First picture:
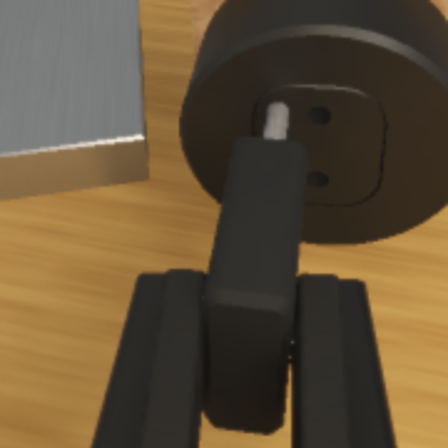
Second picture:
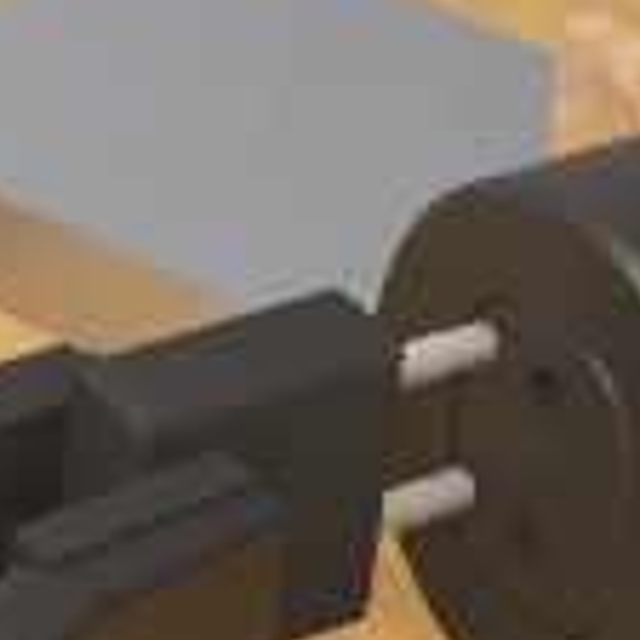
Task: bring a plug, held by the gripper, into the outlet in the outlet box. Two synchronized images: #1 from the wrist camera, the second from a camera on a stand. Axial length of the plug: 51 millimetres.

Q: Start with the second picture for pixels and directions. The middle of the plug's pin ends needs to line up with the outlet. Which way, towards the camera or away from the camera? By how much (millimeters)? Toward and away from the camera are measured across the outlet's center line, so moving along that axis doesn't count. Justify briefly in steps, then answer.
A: The second picture: tip at (476, 414), outlet at (535, 468)
The first picture: tip at (276, 142), outlet at (318, 148)
Let g be the gap along the axis, d the offset away from the second picture's camera, and s the offset downward in the second picture
s ≈ -7.4 mm
In the second picture it looks 4.2 mm out along the axis: 0.82 g + 0.58 d = 4.2
In the first picture it looks -9.0 mm across the axis (right is positive): -0.76 d + 0.66 s = -9.0
Solving: g = 1.3 mm, d = 5.4 mm
Answer: towards, 5.4 mm
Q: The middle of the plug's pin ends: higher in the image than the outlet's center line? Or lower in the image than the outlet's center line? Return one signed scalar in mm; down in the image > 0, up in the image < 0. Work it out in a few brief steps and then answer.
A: Tip at (476, 414), outlet at (535, 468)
Gap along the axis ≈ 1.3 mm
Pushed straight in, it lands at (486, 411)
Its miss has a component of 69.5 px up in the image
Scale that way ≈ 9.37 px/mm
Offset = 69.5 / 9.37 = 7.4 mm
Answer: -7.4
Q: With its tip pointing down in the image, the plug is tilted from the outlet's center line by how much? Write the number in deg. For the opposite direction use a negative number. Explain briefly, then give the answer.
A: Tip at (476, 414)
20 mm back along its center line: (329, 461)
If it were straight, that would be at (329, 461)
The difference has a component of 0.0 px down in the image
At about 9.52 px/mm, that's 0.0 / 9.52 = 0.0 mm
Its rear end leans asin(0.0 / 20) = 0° that way
Answer: 0
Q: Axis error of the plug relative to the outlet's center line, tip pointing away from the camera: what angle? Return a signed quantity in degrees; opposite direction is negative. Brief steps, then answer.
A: If it were straight, the plug would be seen about 55° from end-on
It's seen about 55° from end-on
Its rear end leans 55 - 55 = 0°
Answer: 0
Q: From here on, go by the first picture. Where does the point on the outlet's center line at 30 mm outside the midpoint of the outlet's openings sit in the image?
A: (309, 266)
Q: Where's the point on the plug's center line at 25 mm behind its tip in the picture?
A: (263, 237)
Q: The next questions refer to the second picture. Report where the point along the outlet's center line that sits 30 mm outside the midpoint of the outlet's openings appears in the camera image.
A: (311, 541)
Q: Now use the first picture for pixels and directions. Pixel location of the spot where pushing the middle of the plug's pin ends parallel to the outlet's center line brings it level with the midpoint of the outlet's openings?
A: (277, 137)
